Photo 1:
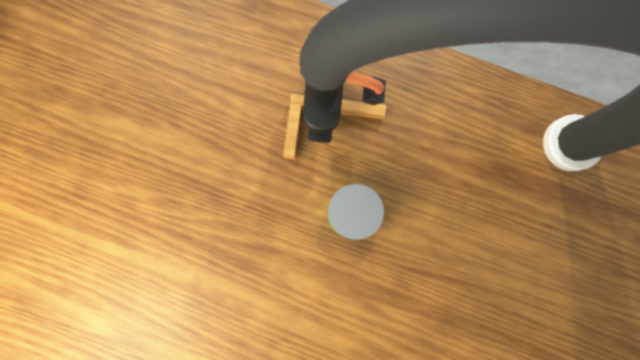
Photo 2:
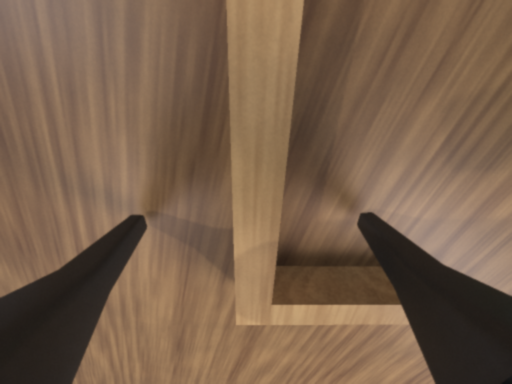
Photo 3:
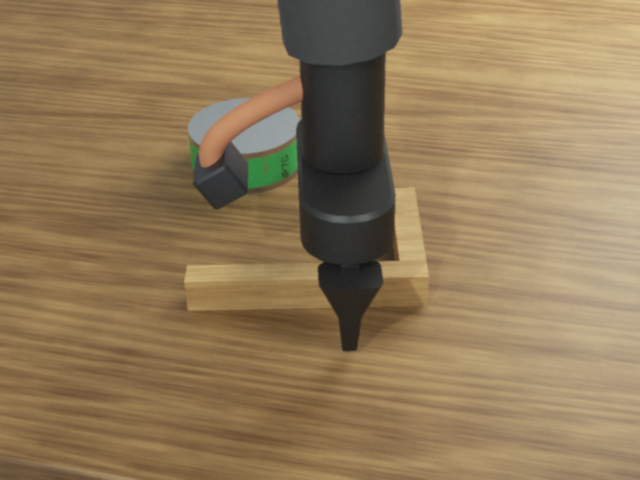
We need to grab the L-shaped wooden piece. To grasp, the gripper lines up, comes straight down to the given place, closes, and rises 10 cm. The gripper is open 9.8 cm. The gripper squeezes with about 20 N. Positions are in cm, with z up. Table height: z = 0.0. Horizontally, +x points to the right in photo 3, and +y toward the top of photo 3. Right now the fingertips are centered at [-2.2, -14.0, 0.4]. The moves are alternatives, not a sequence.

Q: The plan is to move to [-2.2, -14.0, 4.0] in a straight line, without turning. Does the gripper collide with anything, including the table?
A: No

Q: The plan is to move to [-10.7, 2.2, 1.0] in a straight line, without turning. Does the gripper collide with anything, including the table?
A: Yes

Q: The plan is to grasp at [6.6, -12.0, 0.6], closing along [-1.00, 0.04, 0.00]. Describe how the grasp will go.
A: A finger hits the L-shaped wooden piece on the way in.

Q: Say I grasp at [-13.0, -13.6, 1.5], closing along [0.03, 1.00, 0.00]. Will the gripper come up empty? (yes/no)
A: yes

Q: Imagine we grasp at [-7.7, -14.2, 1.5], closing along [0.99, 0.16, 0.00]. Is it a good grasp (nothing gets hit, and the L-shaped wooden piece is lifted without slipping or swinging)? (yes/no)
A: no

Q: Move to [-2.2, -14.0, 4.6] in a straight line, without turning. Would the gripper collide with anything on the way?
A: No.

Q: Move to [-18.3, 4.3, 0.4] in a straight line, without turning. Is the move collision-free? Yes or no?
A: No
